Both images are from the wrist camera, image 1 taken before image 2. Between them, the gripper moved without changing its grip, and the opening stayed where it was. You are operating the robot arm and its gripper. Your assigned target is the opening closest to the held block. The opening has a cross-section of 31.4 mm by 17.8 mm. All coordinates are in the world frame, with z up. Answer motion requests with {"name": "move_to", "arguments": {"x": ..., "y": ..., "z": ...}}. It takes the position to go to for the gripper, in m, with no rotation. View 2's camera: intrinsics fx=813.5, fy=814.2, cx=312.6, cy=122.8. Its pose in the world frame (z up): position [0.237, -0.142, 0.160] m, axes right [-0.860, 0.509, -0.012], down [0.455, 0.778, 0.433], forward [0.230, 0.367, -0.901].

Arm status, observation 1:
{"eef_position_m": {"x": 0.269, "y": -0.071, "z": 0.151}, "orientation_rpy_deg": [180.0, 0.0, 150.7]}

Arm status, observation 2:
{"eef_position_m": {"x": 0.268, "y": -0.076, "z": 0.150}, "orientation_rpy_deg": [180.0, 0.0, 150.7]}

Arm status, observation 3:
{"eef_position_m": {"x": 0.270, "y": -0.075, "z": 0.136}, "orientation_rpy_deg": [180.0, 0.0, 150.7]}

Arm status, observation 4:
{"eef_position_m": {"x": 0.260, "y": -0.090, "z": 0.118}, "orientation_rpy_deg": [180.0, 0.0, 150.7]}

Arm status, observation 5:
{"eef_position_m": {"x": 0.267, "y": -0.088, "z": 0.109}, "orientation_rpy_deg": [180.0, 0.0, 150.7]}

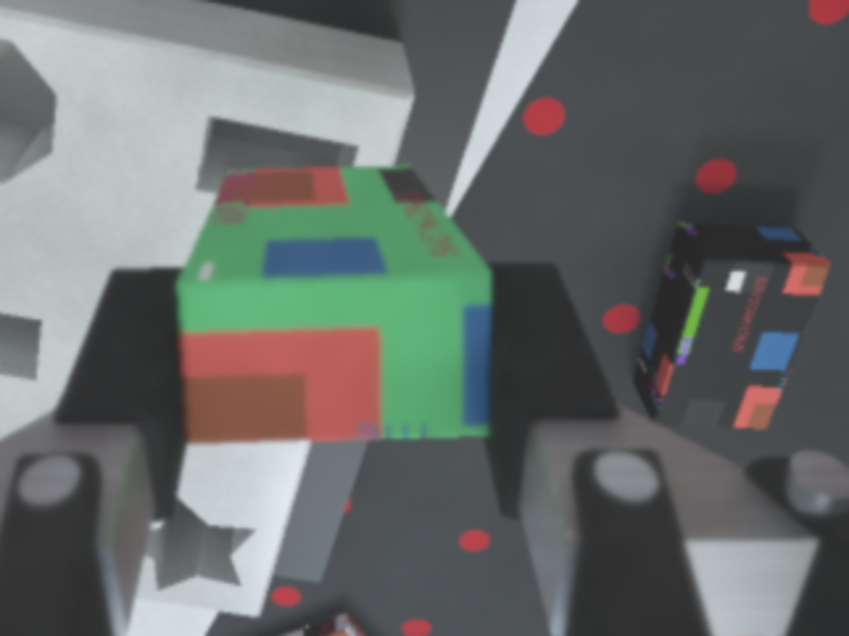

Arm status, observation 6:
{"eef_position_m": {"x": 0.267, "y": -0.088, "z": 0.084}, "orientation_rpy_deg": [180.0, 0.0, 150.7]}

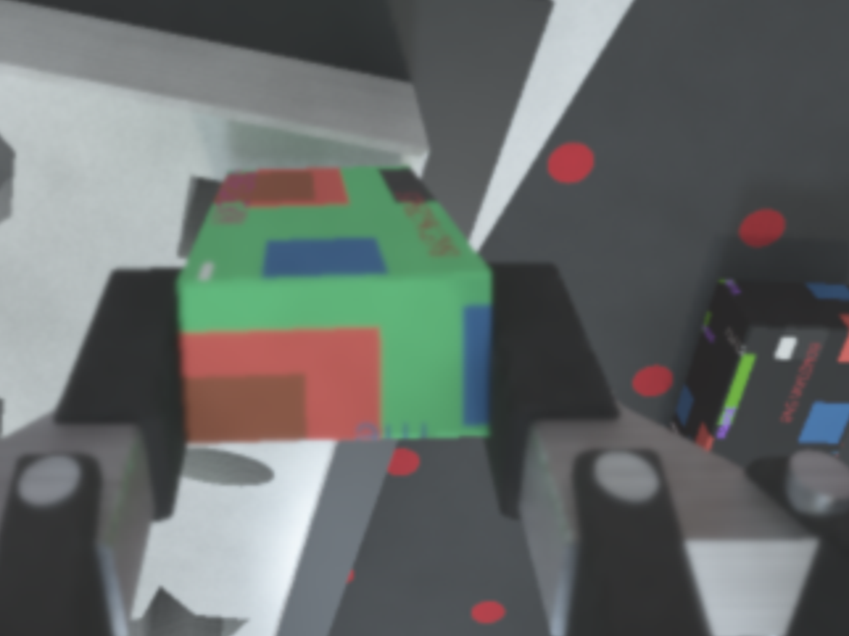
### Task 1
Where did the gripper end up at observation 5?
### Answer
{"x": 0.267, "y": -0.088, "z": 0.109}
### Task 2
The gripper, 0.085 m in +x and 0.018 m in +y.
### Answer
{"name": "move_to", "arguments": {"x": 0.352, "y": -0.070, "z": 0.084}}
